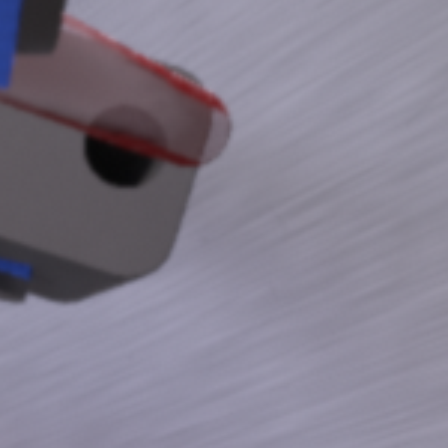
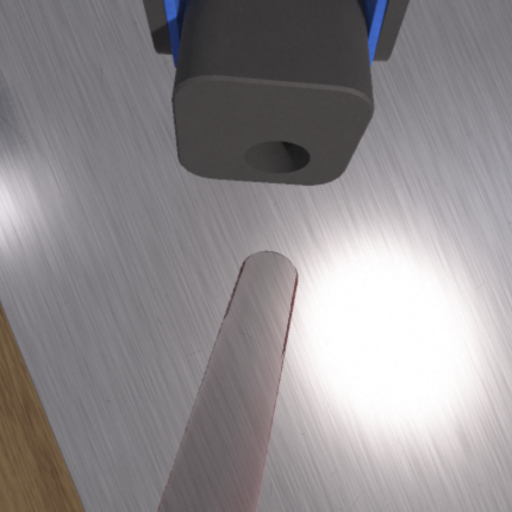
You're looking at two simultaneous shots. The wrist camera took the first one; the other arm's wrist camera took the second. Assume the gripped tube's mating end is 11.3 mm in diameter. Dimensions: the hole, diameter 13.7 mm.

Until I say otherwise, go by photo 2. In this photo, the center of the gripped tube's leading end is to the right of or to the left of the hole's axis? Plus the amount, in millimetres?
0.9 mm left

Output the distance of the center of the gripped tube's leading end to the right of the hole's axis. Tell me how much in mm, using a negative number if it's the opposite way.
-0.9

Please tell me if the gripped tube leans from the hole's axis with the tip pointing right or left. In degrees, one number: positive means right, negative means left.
+9

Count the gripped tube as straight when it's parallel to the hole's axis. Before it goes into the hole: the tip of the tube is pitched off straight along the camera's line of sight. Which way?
Away from the lens

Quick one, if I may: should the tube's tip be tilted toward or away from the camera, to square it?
Toward

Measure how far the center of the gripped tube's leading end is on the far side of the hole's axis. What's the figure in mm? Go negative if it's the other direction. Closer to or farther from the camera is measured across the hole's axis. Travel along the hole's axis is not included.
+4.8

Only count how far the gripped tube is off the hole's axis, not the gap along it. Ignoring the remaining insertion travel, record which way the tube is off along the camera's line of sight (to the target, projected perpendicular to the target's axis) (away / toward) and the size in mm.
Away, 4.8 mm
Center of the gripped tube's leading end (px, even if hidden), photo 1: [193, 129]
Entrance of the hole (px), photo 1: [125, 146]
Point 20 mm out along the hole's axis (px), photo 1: [157, 119]
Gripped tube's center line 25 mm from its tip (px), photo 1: [130, 101]
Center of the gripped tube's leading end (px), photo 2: [270, 272]
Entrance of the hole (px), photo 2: [277, 158]
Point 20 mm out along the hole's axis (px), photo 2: [275, 250]
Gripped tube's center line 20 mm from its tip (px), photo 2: [248, 354]
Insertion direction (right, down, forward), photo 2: [0.02, -0.87, 0.50]
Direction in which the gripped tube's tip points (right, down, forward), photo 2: [0.16, -0.45, 0.88]
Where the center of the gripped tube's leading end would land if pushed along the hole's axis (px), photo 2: [272, 168]
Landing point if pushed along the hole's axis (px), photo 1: [153, 158]
